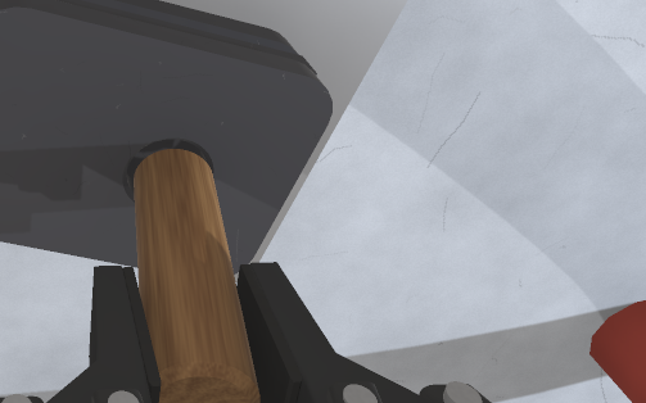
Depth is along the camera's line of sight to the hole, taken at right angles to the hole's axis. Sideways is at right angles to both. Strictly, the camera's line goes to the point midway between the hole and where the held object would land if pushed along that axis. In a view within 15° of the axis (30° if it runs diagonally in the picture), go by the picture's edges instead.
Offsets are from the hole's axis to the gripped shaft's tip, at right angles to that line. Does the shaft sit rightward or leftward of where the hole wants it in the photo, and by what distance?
Rightward, 0.9 mm
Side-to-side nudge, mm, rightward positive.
-0.9 mm
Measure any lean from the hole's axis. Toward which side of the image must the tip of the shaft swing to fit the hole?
Left
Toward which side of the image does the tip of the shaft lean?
Right
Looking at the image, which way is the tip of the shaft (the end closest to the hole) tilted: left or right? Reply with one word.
right
